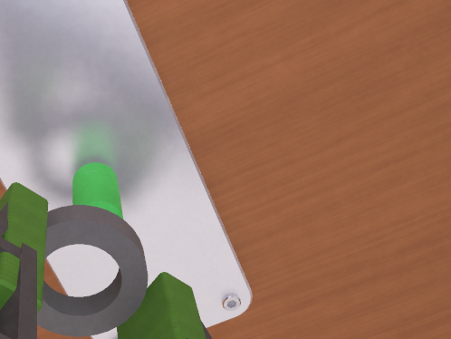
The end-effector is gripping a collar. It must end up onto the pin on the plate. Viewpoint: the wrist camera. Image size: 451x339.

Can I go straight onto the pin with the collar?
No. Move the collar 4.1 mm right and 6.3 mm to the near side. Then push it straight on.
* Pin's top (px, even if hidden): (98, 228)
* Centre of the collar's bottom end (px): (78, 262)
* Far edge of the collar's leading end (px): (81, 316)
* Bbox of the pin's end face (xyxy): [83, 215, 114, 242]
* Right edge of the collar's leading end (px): (144, 259)
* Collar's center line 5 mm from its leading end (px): (79, 276)
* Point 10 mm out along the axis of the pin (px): (100, 255)
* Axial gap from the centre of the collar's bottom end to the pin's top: 1.9 mm
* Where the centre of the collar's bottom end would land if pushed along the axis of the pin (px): (78, 257)
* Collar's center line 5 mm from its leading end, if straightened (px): (79, 277)
